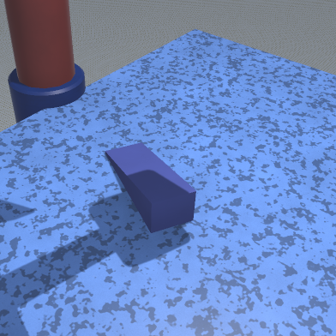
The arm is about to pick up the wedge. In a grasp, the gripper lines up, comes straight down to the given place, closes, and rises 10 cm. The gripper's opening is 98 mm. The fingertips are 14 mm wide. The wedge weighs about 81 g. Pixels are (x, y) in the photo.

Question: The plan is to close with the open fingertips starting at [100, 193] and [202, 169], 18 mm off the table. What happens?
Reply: It's held firmly, and lifts cleanly.
